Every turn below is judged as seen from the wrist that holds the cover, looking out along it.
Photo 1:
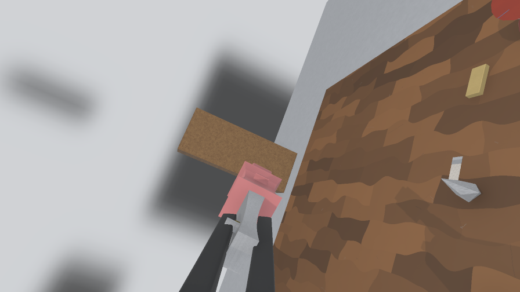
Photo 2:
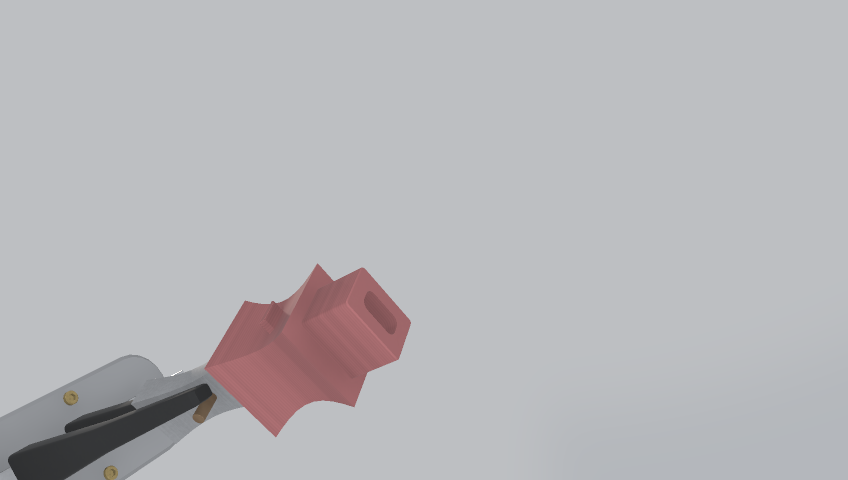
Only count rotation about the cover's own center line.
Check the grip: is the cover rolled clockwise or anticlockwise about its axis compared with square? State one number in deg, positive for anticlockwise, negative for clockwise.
-23
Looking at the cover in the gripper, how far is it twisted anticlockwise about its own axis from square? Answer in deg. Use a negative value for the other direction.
-23
